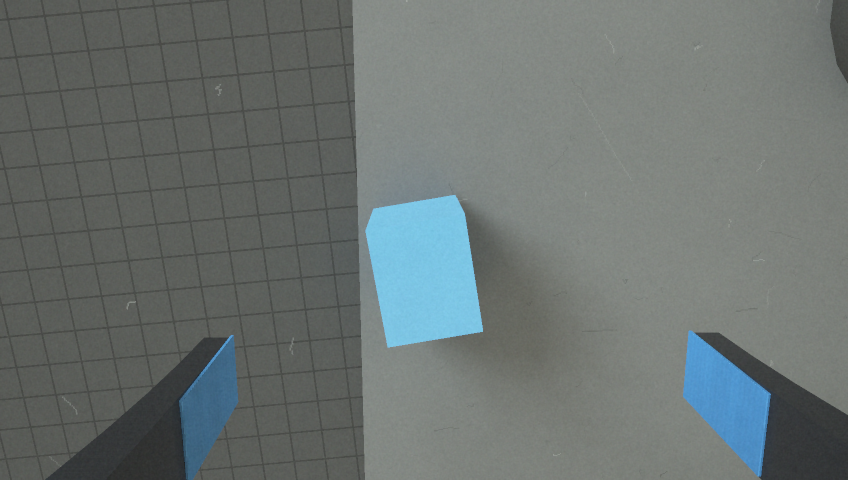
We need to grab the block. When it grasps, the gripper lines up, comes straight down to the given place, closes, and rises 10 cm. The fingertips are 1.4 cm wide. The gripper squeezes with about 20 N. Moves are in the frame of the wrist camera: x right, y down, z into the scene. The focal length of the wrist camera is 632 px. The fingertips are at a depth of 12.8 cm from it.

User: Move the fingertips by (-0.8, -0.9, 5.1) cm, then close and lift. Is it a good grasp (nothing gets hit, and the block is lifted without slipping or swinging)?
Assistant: Yes.

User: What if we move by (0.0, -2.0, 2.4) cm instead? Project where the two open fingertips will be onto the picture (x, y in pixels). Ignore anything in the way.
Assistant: (265, 264) and (645, 261)

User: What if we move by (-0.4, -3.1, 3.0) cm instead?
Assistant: (253, 217) and (619, 215)
